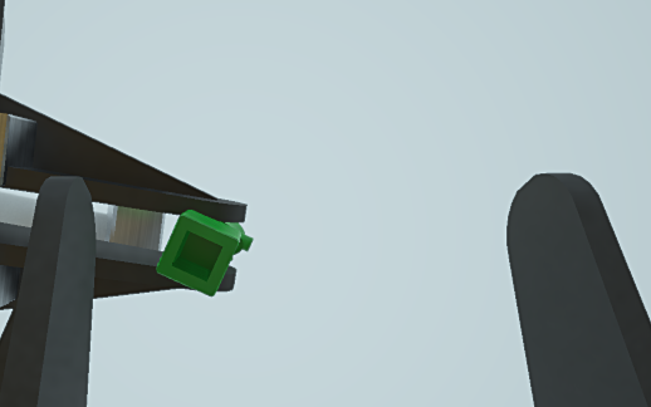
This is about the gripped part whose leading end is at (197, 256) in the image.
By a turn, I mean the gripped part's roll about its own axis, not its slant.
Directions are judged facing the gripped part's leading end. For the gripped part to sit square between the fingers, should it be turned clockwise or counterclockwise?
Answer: Counterclockwise
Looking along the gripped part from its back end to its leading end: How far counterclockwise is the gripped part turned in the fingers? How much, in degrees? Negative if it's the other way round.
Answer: +15.6
